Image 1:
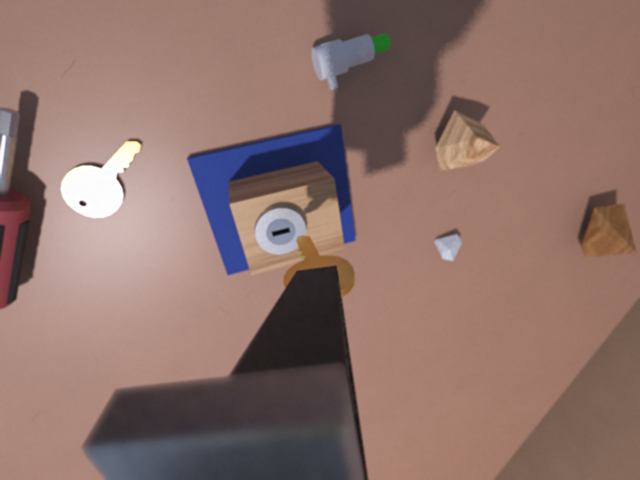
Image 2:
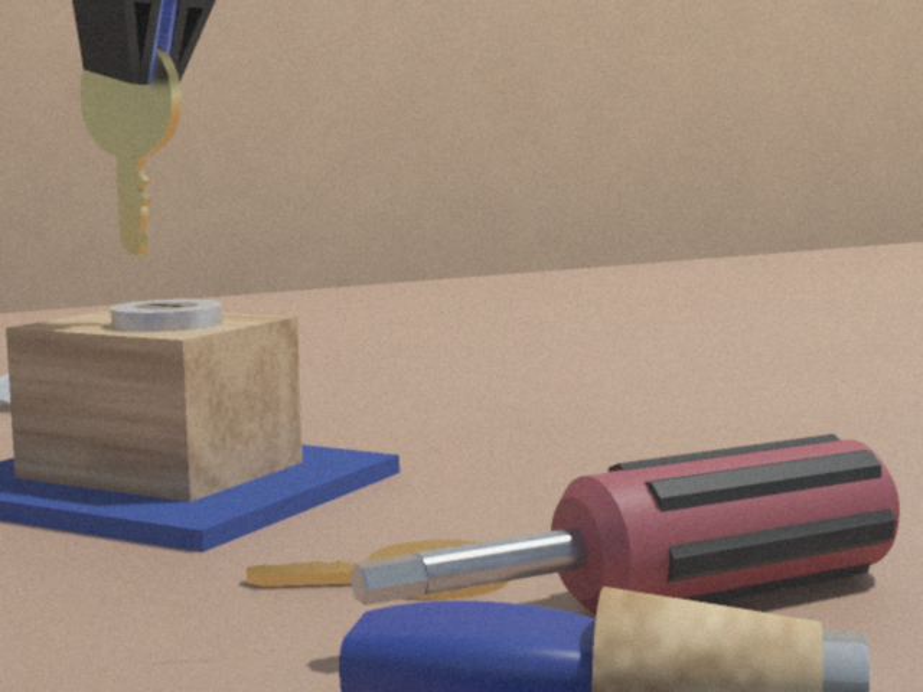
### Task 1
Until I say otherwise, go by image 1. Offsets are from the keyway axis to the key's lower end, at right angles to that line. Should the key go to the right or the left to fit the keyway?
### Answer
It should go to the left.
